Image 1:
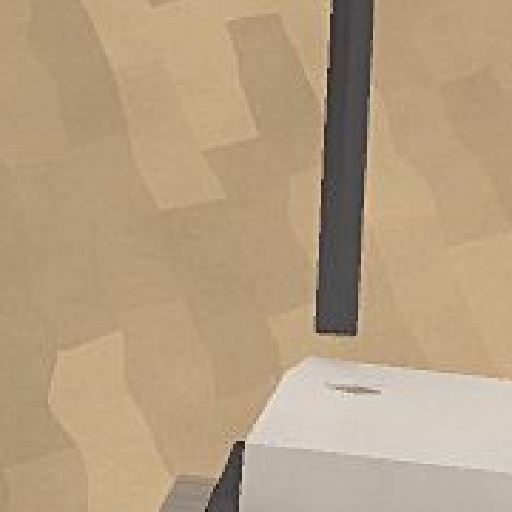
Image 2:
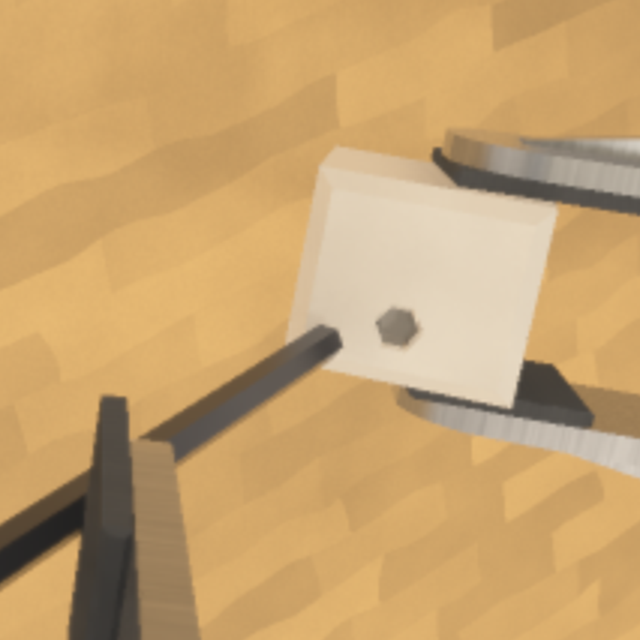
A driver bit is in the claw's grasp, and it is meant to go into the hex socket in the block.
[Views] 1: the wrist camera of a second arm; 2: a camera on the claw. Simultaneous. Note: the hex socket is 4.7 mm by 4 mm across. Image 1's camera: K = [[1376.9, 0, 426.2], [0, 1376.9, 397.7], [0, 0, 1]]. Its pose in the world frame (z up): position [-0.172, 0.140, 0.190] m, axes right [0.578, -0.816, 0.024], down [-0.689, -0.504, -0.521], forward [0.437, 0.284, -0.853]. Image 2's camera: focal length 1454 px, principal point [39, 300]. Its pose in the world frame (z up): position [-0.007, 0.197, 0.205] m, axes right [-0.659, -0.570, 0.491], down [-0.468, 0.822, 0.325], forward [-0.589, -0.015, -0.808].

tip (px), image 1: [336, 335]
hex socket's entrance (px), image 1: [356, 386]
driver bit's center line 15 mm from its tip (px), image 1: [345, 155]
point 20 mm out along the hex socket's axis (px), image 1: [383, 128]
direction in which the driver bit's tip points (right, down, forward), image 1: [-0.05, 1.00, -0.04]
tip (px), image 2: [326, 341]
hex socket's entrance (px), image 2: [396, 328]
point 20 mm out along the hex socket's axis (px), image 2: [387, 373]
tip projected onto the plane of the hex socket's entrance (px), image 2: [328, 336]
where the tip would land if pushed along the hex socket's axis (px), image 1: [332, 365]

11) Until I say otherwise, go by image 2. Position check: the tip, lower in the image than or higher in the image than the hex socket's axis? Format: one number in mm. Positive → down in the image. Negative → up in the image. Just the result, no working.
1

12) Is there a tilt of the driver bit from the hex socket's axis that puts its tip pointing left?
no

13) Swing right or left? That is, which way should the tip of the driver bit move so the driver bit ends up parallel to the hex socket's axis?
left

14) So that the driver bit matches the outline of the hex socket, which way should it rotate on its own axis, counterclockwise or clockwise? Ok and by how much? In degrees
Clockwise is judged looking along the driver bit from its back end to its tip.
1 deg clockwise

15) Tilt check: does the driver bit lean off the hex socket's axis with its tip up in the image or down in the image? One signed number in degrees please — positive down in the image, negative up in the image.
-2

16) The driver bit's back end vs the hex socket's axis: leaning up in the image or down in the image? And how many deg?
2 deg down
